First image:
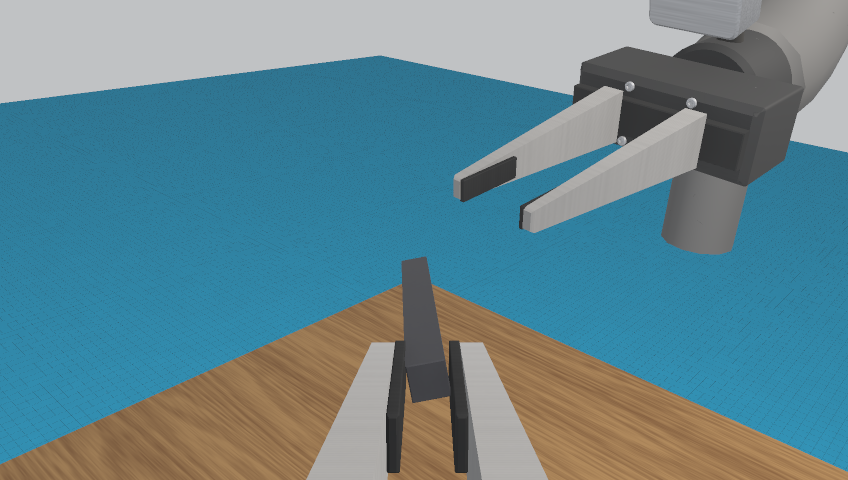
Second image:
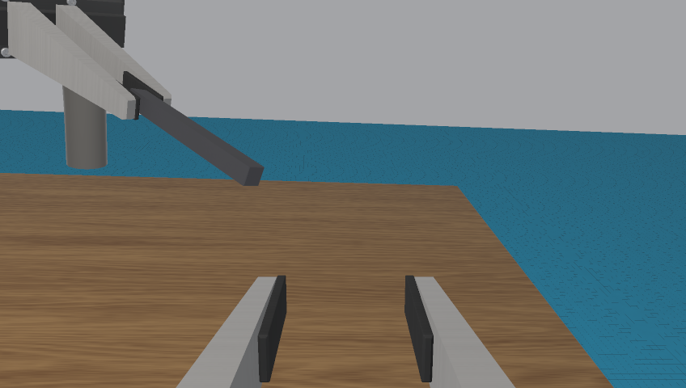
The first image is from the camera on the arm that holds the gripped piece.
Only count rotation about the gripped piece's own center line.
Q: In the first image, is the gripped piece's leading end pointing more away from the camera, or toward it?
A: Away
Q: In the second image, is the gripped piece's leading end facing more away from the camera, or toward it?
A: Toward
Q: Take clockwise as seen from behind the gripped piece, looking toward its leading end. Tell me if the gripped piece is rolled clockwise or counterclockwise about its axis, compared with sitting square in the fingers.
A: Counterclockwise
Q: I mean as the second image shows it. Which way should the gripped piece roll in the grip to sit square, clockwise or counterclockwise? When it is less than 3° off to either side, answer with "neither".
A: Counterclockwise
